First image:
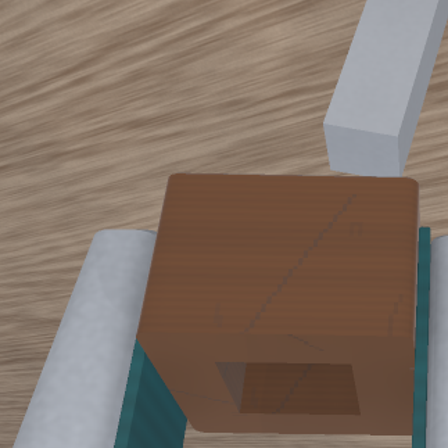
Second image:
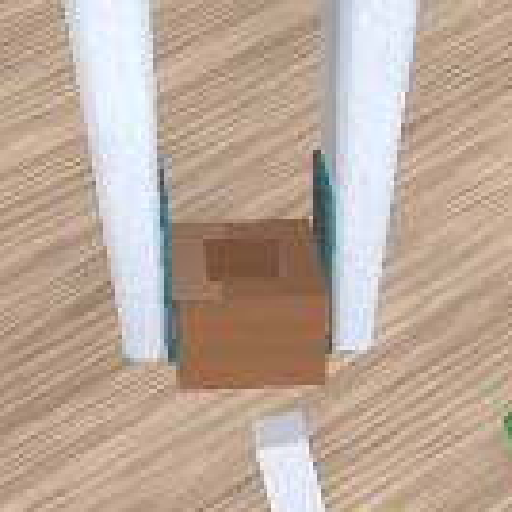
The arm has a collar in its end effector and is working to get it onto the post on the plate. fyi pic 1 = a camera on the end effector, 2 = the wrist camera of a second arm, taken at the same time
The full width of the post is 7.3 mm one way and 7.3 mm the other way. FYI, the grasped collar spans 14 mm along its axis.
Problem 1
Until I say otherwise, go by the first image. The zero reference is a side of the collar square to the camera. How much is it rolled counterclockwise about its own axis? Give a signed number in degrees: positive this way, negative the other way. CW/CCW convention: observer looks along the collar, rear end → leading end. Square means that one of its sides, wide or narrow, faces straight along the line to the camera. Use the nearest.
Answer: 9.9
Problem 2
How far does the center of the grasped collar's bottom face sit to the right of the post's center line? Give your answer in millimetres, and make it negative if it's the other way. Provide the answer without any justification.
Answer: -2.3
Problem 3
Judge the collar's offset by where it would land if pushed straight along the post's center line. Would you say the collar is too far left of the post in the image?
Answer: Yes
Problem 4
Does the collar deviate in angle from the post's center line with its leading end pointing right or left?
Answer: left
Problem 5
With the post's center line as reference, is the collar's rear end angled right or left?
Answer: right
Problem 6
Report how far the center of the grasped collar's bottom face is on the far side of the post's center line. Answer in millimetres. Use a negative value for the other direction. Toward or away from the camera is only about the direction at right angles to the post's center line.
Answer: -2.4
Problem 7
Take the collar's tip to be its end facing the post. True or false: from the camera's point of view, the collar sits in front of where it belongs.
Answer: True
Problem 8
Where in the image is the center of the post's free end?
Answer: [362, 153]
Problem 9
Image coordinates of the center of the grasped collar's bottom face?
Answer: [307, 241]
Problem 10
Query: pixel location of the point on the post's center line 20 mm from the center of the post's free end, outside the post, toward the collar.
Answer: [305, 331]
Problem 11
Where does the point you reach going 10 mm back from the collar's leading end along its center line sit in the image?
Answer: [297, 342]
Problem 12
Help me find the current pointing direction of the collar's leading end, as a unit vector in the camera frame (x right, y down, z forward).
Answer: [0.01, -0.87, 0.50]
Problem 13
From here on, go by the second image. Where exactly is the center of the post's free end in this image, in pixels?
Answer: [278, 430]
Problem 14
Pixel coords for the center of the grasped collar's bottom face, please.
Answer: [246, 348]
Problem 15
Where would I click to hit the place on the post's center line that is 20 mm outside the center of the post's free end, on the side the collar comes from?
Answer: [248, 313]
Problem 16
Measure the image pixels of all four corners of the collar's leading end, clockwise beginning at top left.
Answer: [168, 312], [310, 307], [328, 386], [178, 393]
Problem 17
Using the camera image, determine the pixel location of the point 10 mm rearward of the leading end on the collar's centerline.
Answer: [245, 286]
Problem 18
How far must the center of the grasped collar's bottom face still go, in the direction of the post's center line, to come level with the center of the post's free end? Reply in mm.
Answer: 12.6 mm
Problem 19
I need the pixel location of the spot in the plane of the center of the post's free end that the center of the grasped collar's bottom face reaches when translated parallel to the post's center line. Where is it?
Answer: [265, 420]
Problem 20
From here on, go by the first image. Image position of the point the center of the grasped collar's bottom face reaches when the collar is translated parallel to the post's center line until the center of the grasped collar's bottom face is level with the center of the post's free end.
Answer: [344, 132]
